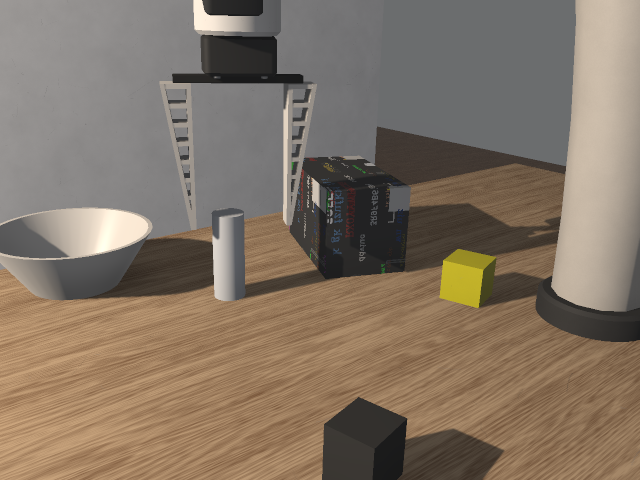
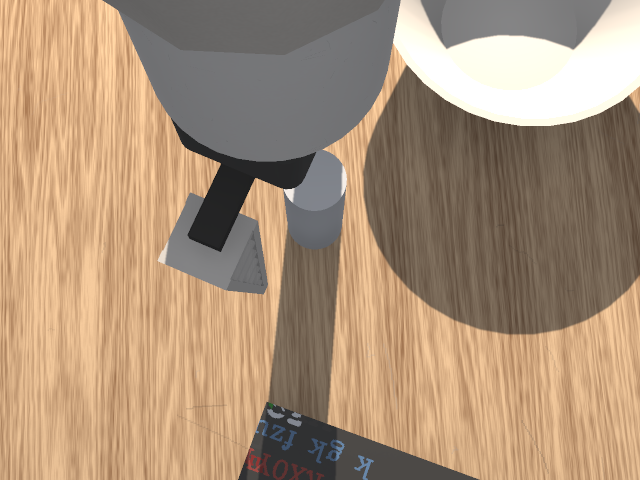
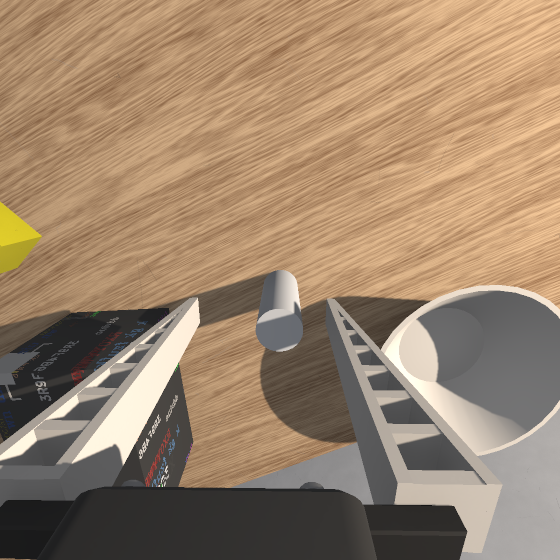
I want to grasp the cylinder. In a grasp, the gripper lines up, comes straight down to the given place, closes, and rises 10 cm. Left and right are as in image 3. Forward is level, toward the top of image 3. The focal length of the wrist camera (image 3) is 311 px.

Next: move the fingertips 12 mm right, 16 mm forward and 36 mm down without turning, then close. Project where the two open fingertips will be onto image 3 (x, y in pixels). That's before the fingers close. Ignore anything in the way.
(229, 265) and (338, 265)

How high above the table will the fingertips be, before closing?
28 mm

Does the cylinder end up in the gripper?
No
